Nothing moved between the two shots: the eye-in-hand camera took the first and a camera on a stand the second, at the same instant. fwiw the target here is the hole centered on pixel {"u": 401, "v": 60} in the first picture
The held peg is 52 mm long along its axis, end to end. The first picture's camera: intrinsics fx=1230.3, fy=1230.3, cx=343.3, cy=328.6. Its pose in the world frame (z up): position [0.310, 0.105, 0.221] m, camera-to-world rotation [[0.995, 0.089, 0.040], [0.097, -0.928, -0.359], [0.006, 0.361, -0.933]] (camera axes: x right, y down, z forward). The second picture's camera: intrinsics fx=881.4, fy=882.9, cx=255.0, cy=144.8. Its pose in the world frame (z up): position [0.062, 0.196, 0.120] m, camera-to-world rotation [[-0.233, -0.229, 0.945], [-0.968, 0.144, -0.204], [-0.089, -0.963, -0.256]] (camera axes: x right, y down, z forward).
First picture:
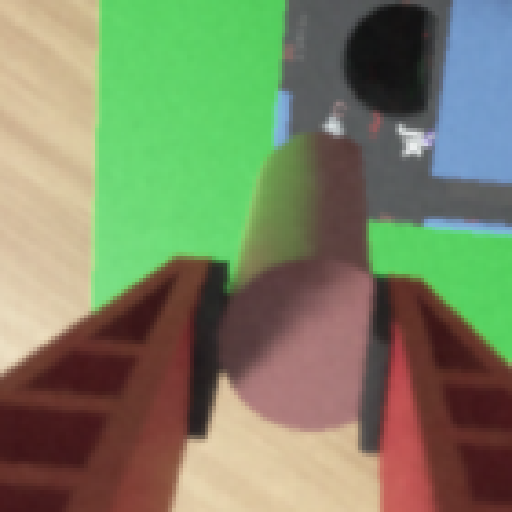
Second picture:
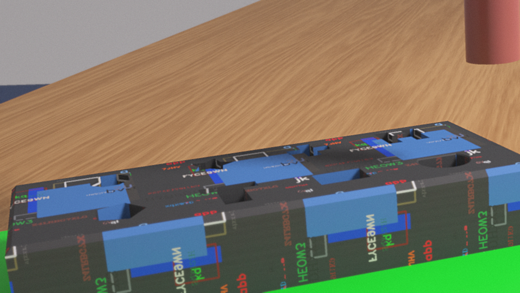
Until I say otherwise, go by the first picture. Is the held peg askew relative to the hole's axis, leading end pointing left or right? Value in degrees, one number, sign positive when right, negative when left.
0

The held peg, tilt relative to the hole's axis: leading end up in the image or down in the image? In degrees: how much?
0°

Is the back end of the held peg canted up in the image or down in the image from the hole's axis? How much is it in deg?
0°

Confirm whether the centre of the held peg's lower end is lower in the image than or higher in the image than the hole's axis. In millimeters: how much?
12 mm lower

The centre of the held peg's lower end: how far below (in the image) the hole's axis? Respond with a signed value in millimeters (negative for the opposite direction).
12
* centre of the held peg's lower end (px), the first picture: (319, 194)
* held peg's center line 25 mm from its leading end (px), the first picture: (316, 253)
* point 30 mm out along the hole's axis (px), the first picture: (412, 97)
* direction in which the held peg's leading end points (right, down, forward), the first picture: [-0.01, -0.36, 0.93]
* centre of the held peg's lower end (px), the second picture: (492, 59)
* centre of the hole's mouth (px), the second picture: (443, 159)
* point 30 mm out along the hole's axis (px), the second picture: (440, 70)
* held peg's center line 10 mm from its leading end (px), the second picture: (492, 27)
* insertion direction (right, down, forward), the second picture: [0.09, 0.96, 0.26]
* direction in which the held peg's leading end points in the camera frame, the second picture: [0.09, 0.96, 0.26]
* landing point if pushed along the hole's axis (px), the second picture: (494, 162)
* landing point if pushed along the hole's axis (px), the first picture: (322, 138)
